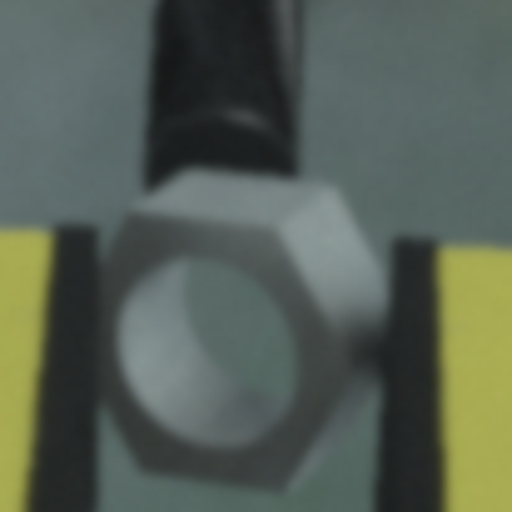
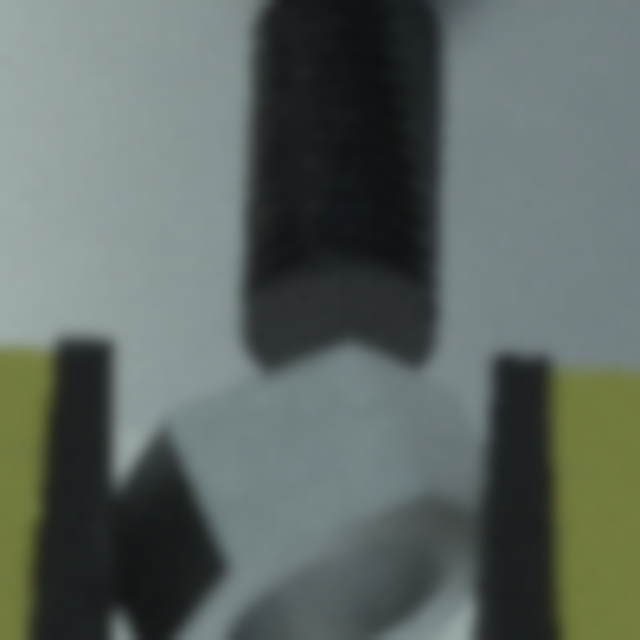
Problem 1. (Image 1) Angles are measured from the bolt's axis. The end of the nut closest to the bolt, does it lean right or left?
It leans right.

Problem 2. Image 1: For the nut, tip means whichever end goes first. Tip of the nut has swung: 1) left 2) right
2

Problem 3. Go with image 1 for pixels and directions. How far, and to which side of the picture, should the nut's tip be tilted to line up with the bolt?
24° to the left

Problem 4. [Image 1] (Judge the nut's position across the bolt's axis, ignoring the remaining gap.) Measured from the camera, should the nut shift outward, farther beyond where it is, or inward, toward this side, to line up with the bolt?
Inward

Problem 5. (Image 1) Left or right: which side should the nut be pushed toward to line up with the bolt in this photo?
left

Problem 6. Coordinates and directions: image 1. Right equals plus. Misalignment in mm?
1.9 mm

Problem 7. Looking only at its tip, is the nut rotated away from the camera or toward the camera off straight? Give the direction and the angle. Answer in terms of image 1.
Away from the camera, 13°

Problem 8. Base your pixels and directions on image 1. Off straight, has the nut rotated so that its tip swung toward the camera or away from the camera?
Away from the camera

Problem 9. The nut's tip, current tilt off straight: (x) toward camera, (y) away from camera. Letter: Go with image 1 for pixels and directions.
y
